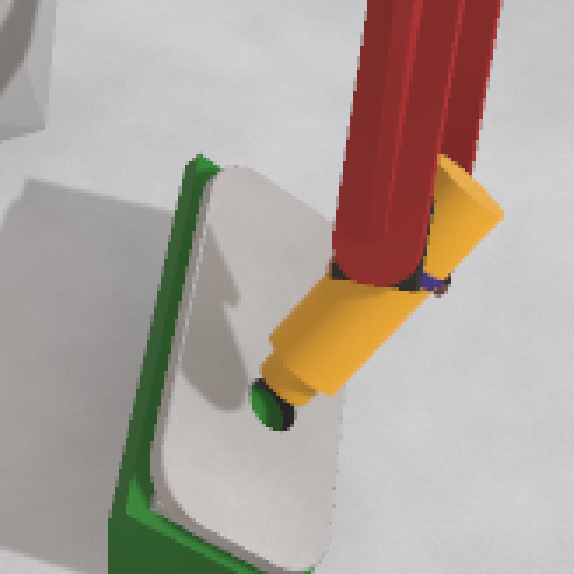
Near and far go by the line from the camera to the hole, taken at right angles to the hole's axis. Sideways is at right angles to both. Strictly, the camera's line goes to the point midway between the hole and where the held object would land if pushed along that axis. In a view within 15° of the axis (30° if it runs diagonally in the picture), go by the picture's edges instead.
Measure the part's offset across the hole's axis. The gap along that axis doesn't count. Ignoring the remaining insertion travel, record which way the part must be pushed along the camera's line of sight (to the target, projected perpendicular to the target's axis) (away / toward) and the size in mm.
Away, 9 mm
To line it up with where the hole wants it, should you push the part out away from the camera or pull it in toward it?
Push out
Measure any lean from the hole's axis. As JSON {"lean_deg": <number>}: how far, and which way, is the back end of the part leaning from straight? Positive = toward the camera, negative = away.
{"lean_deg": -20}
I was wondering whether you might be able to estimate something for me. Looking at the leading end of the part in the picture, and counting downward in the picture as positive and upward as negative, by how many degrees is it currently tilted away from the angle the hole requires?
+12°
